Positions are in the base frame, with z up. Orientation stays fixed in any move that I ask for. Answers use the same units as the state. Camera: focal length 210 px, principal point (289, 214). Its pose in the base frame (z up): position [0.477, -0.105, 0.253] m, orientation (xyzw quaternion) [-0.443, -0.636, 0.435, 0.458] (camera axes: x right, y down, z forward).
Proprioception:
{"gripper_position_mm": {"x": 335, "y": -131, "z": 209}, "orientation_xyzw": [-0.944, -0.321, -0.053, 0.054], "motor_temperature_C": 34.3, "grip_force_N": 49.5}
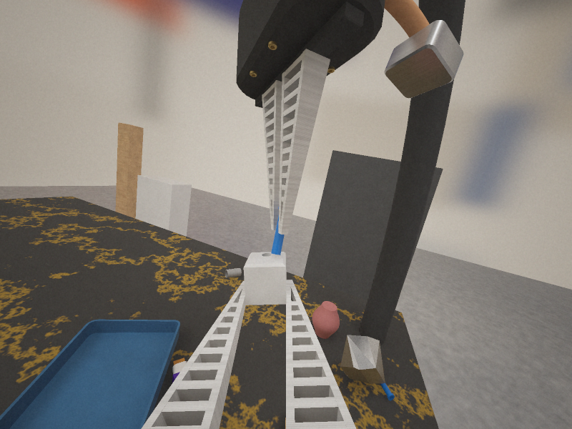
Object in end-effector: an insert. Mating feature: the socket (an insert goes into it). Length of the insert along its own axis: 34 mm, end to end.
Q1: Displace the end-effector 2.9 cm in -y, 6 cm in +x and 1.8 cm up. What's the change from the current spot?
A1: {"x": 60, "y": -29, "z": 18}
